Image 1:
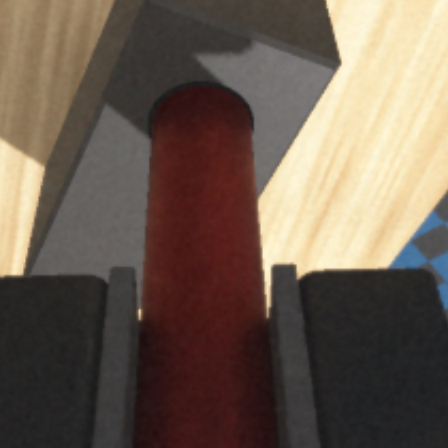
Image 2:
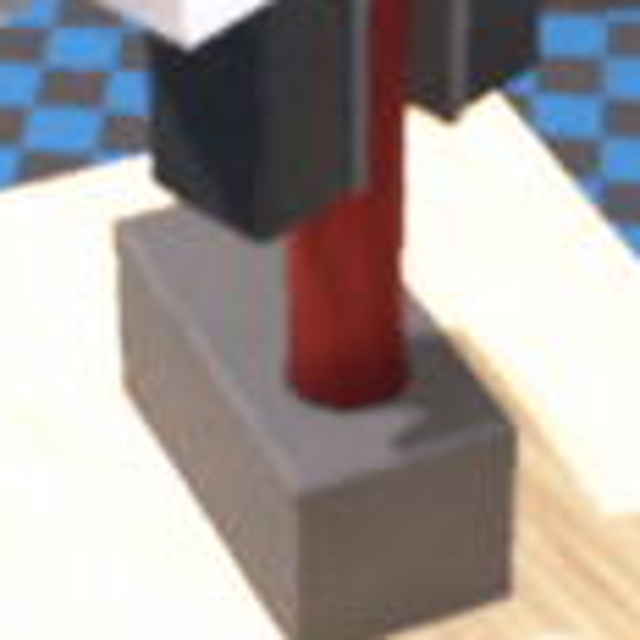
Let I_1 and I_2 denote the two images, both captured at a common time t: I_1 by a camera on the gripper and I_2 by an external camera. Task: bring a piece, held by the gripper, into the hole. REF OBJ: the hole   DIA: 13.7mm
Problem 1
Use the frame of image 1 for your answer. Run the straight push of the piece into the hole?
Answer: Yes. It's lined up and straight, so push it straight in.
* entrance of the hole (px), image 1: x=200, y=125
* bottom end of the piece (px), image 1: x=201, y=126
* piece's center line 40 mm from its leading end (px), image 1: x=205, y=392
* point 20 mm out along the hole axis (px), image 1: x=202, y=235
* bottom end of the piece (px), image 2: x=346, y=370
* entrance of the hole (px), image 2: x=347, y=371
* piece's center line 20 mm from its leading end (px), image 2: x=346, y=221
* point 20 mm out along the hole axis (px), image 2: x=347, y=223
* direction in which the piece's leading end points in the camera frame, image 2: [-0.07, 0.76, 0.64]
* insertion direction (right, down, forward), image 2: [-0.07, 0.76, 0.64]
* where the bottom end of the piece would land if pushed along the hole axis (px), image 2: x=346, y=371
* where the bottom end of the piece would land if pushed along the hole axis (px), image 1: x=201, y=126
